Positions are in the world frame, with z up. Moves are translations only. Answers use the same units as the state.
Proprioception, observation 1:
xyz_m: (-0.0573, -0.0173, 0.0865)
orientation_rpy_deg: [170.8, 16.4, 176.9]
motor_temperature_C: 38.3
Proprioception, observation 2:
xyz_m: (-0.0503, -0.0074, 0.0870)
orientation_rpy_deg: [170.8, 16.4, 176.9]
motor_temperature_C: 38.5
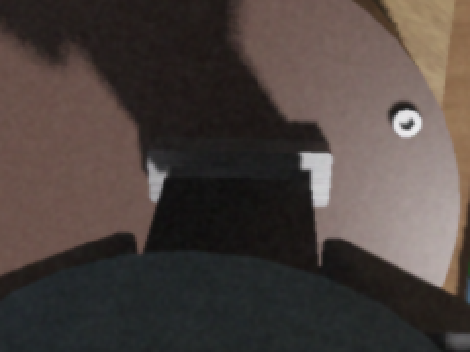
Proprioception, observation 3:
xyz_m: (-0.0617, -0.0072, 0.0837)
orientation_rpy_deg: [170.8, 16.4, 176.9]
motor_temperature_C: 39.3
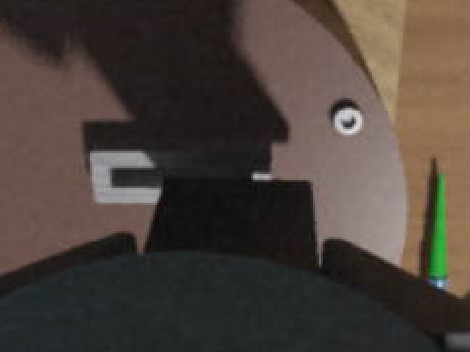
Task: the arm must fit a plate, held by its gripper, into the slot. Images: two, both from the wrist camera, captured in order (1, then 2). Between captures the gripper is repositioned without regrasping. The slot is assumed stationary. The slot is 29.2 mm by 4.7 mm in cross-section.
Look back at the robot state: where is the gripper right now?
(-0.0617, -0.0072, 0.0837)
